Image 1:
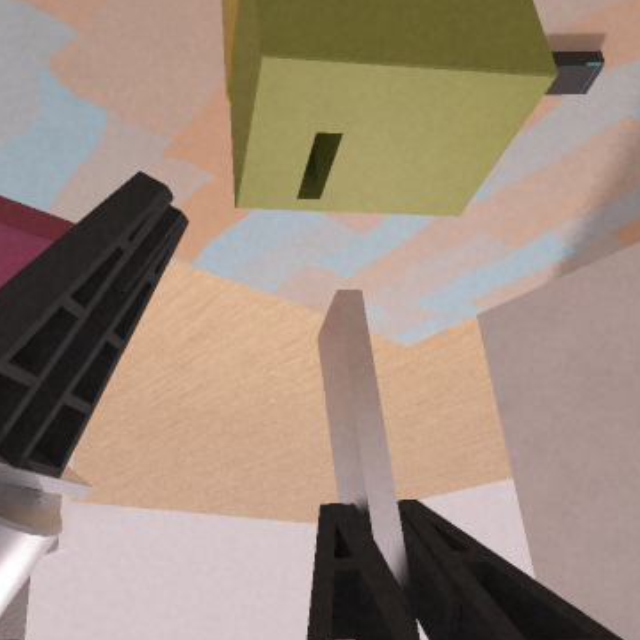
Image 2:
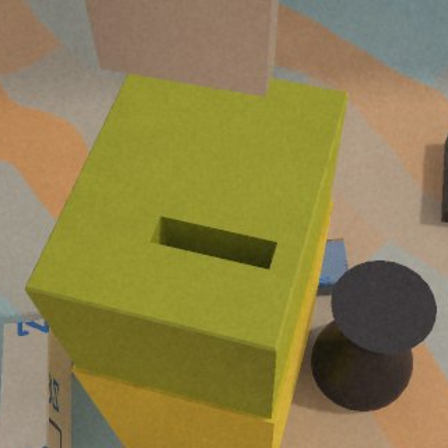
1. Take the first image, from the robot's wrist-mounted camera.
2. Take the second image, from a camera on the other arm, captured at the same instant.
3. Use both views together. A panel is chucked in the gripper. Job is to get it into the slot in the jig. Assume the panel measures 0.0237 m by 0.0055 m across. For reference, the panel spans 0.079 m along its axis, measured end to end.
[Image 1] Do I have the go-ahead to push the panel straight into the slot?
Not yet. Roll the panel 2.9 degrees clockwise, as seen from its tail end. Shift the panel 1 mm to the far side. Then push it straight in.
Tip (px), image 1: [337, 314]
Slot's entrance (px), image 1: [318, 168]
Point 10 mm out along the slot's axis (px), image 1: [322, 199]
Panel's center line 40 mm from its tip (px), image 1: [363, 490]
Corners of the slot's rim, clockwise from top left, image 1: [316, 132], [343, 133], [320, 199], [296, 198]
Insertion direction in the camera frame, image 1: [-0.05, -0.91, 0.41]
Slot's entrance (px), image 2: [213, 242]
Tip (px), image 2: [187, 70]
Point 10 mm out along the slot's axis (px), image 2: [210, 212]
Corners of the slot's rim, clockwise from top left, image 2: [160, 216], [277, 242], [269, 269], [150, 242]
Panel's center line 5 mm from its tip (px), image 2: [184, 39]
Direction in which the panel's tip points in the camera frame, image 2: [-0.01, 0.45, 0.89]
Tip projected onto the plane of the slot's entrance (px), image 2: [207, 240]
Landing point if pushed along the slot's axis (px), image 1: [319, 164]
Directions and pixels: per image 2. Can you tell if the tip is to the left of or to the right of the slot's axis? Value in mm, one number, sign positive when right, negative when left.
-1
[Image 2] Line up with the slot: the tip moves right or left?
Right
